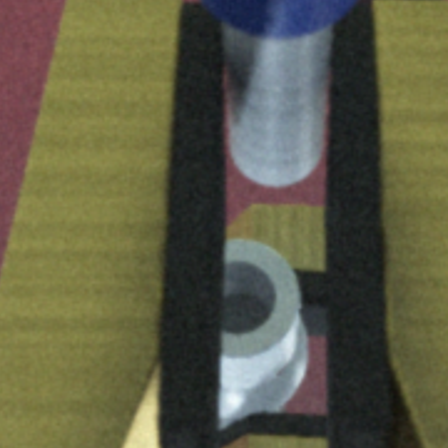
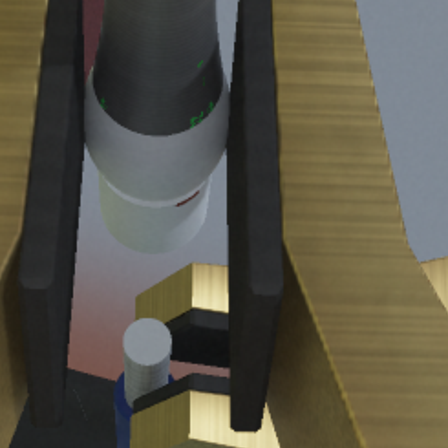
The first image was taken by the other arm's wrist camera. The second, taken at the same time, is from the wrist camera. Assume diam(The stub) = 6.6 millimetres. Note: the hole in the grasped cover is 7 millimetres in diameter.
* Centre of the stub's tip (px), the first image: [276, 141]
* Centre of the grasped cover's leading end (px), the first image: [238, 297]
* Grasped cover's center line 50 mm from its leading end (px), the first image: [244, 401]
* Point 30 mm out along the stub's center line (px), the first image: [275, 256]
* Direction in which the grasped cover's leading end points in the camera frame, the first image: [0.07, -0.31, -0.95]
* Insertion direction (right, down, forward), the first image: [0.07, -0.31, -0.95]
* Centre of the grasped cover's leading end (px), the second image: [153, 204]
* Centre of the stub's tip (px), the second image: [147, 341]
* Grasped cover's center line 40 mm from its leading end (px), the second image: [159, 26]
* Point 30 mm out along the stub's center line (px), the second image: [149, 273]
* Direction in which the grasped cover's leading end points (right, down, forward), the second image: [-0.05, 0.41, 0.91]
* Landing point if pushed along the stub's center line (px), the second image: [150, 317]
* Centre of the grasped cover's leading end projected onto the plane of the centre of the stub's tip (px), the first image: [228, 144]

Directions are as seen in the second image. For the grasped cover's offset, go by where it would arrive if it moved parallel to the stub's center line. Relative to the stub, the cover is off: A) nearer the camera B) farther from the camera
B

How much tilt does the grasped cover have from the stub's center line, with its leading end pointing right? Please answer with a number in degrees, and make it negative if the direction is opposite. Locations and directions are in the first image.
0
